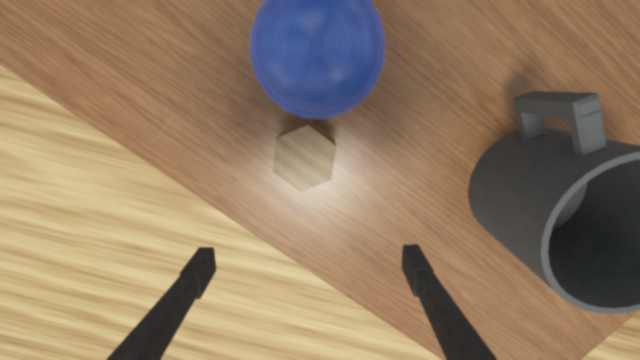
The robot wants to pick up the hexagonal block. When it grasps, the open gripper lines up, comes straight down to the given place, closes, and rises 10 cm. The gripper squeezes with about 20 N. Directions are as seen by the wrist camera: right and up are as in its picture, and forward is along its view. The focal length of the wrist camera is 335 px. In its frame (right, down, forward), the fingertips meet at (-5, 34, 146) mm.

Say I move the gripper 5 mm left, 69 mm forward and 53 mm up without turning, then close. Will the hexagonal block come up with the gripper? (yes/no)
yes
